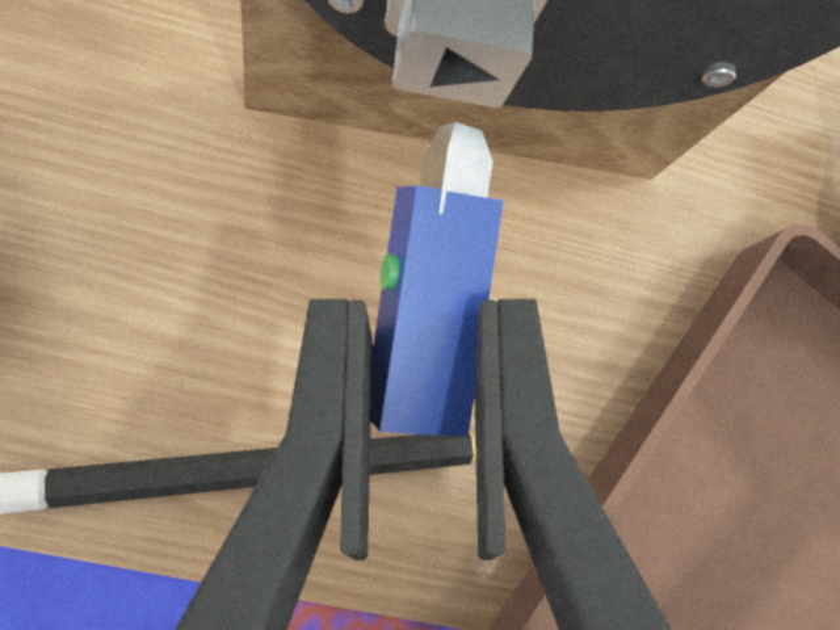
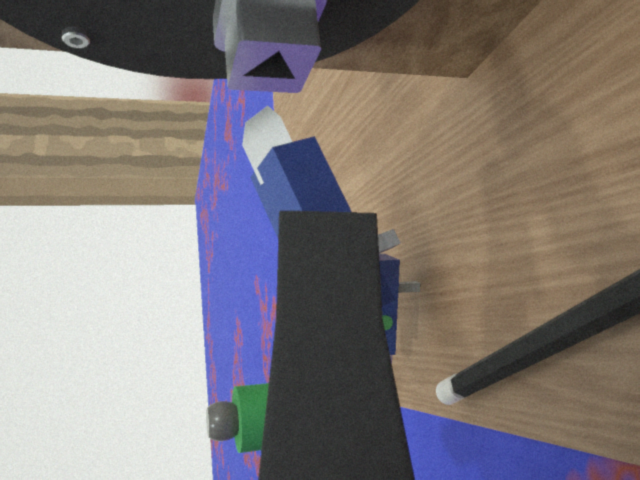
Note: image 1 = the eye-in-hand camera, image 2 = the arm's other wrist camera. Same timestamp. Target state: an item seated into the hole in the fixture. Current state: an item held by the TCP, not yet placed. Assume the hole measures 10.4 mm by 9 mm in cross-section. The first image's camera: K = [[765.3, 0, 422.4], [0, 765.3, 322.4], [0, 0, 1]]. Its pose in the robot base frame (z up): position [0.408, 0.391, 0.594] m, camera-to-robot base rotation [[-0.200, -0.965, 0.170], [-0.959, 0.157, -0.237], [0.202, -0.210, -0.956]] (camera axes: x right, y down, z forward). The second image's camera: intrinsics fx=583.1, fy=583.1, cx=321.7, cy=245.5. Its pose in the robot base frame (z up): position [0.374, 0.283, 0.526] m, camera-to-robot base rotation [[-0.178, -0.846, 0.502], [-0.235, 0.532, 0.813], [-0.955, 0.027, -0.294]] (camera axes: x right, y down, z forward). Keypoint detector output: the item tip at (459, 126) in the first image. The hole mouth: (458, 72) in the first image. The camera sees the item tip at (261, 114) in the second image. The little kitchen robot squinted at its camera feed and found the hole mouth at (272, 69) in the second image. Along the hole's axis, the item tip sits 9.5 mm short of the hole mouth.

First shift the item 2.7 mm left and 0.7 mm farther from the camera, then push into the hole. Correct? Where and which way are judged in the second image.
No. That move goes the wrong way. Swing the item's tail end 19 degrees left and 5 degrees closer to the camera, pivoting on its leading end. Twist it 9 degrees counterclockwise, as seen from its tail end. Move the item 2.7 mm right and 0.7 mm farther from the camera. Then guide it straight in.
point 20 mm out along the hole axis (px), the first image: (447, 209)
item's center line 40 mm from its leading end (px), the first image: (414, 424)
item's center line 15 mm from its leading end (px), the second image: (296, 188)
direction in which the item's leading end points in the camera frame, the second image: [-0.42, -0.90, 0.13]
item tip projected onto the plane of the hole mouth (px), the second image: (257, 67)
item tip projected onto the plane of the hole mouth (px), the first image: (464, 61)
